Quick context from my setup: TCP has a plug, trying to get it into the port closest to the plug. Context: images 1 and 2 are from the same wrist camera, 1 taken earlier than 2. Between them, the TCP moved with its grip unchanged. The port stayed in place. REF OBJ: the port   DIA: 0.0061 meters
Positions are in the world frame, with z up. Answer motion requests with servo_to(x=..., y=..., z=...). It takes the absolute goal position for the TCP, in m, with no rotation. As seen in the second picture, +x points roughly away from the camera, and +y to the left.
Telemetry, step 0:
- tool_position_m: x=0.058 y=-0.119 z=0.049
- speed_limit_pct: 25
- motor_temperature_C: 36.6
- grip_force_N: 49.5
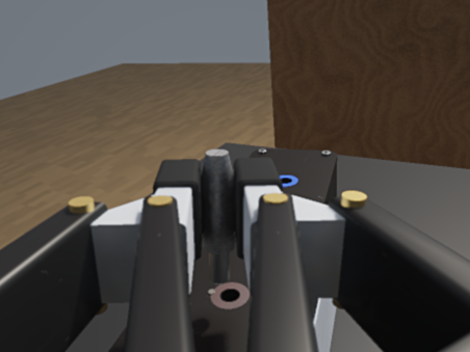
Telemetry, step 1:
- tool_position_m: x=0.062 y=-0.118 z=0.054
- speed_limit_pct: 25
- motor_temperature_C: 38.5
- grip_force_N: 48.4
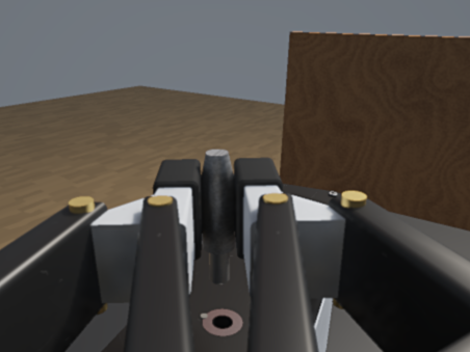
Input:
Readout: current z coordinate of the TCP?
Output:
0.054
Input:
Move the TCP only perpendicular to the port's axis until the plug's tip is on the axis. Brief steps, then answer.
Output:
Now at x=0.062 y=-0.118 z=0.054
Move by x=-0.001 y=-0.001 z=0.000
x: 0.062 - 0.001 = 0.061
y: -0.118 - 0.001 = -0.119
z: 0.054 + 0.000 = 0.054
=> servo_to(x=0.061, y=-0.119, z=0.054)
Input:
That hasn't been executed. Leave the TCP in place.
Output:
servo_to(x=0.062, y=-0.118, z=0.054)
